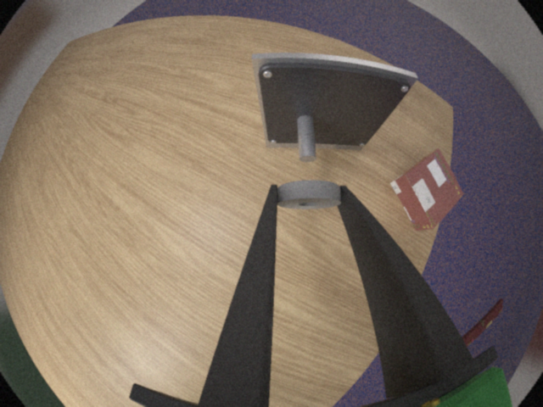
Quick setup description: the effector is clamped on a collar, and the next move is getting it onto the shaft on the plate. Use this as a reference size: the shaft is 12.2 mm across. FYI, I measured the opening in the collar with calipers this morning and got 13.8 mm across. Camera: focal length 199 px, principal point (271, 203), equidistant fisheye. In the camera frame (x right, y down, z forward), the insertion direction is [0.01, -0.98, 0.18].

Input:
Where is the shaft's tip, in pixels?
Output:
(307, 159)
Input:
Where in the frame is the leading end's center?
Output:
(308, 189)
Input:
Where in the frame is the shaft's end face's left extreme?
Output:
(299, 159)
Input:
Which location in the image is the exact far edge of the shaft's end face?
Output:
(307, 162)
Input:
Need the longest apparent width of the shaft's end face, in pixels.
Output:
17
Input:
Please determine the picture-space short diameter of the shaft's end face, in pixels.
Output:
7
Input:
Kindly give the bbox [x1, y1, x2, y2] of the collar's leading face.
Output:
[277, 179, 339, 195]
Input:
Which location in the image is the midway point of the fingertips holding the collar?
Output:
(308, 194)
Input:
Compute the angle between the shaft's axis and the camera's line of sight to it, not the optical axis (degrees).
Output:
67
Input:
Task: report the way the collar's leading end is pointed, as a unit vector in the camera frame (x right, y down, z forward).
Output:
[0.01, -0.98, 0.18]
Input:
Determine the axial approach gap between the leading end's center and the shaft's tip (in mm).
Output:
21
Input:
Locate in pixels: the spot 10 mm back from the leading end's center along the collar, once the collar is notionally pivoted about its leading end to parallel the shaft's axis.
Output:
(309, 203)
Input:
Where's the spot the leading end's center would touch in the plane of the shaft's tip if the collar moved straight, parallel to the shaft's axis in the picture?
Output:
(307, 159)
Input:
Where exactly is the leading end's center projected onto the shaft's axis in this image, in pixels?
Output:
(308, 188)
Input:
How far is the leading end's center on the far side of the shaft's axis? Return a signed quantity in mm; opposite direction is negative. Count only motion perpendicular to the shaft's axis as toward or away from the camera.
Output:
+2
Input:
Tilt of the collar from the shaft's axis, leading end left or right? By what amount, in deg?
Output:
0°
